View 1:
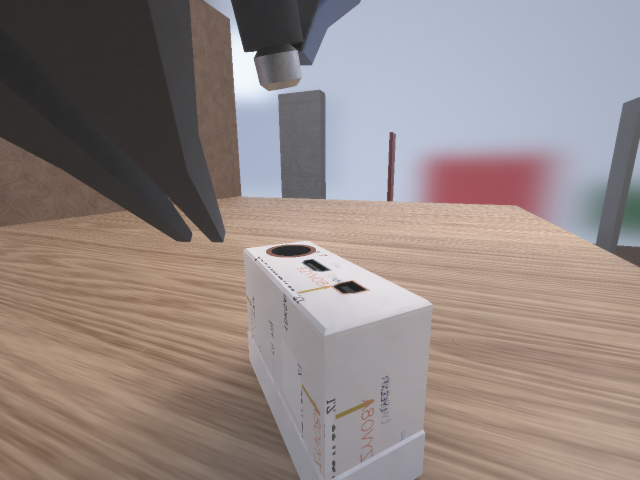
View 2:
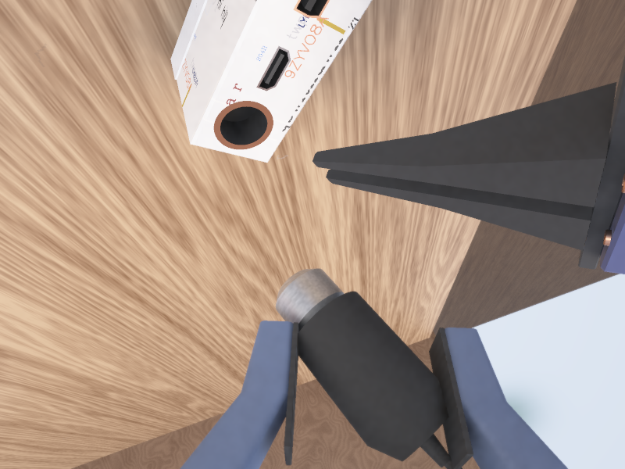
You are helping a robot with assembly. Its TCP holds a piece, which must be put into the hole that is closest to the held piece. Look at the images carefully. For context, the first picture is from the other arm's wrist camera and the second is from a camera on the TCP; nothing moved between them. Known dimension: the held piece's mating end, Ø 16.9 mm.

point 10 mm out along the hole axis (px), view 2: [250, 144]
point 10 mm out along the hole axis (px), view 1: [290, 228]
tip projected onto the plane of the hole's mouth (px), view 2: [244, 130]
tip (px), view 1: [282, 88]
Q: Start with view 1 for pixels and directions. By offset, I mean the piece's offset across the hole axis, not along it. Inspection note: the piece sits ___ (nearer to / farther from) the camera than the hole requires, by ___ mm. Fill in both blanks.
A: Farther from, 1.1 mm
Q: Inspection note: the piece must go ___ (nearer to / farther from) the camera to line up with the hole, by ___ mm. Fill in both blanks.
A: Nearer to, 1.1 mm
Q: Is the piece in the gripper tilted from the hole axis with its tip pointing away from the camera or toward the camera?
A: away
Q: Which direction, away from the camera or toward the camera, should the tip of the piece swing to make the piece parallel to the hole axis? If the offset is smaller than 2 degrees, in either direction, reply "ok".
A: toward
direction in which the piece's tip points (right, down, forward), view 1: [0.16, 0.85, 0.50]
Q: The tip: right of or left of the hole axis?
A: left
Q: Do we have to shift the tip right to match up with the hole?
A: yes
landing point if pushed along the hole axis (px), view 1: [288, 249]
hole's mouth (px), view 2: [244, 126]
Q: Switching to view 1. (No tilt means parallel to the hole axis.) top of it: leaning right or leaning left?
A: left
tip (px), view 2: [295, 284]
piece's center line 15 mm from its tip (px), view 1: [273, 43]
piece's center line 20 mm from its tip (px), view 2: [341, 338]
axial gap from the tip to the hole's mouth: 66.4 mm
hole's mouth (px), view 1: [291, 250]
